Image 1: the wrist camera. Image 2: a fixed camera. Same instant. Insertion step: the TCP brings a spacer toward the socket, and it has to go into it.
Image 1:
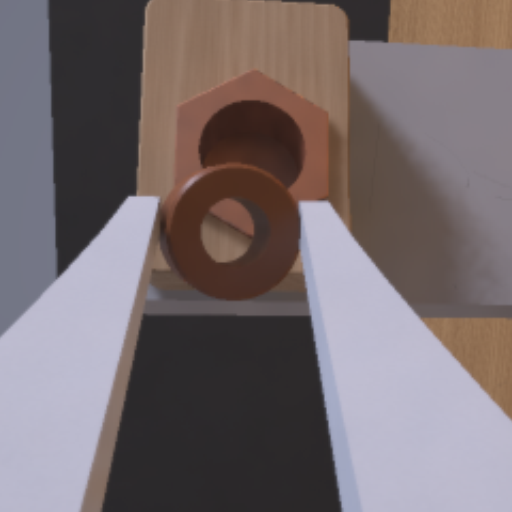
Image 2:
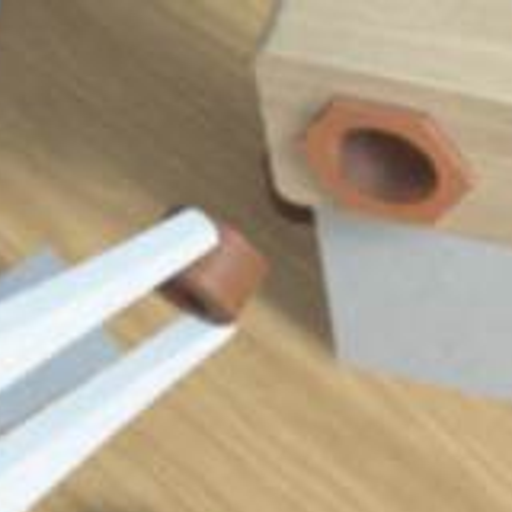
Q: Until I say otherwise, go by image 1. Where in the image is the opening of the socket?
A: [252, 150]
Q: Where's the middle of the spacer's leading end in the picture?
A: [222, 230]
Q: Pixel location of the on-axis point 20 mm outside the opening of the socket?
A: [255, 121]
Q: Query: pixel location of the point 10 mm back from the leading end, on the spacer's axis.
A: [231, 231]
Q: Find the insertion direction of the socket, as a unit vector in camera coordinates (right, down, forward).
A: [-0.14, 0.20, 0.97]
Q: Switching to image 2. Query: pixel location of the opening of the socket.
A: [384, 167]
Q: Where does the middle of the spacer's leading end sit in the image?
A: [217, 240]
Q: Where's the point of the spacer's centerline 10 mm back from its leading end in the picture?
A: [194, 278]
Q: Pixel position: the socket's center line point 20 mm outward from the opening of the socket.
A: [359, 236]
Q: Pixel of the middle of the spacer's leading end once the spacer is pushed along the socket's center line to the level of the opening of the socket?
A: [264, 123]
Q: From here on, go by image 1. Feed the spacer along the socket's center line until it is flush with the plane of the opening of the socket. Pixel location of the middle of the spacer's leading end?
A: [222, 262]
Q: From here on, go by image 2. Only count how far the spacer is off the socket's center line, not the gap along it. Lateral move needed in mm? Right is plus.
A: 28.5 mm
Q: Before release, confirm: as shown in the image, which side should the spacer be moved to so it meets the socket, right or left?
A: Right
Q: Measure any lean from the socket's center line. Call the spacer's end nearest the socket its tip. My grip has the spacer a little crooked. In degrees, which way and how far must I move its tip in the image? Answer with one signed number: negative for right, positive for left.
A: 10°
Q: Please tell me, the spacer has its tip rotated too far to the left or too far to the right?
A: Too far to the right.
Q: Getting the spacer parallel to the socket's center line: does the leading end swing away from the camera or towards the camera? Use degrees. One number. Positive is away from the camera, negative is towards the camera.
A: 15
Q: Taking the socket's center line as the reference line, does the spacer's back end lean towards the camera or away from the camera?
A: away
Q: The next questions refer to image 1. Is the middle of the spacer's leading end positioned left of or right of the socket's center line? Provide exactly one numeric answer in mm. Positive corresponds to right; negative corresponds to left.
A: -6.4
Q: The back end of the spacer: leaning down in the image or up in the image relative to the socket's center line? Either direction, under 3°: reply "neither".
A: down
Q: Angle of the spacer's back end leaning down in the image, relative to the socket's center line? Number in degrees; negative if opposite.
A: 14
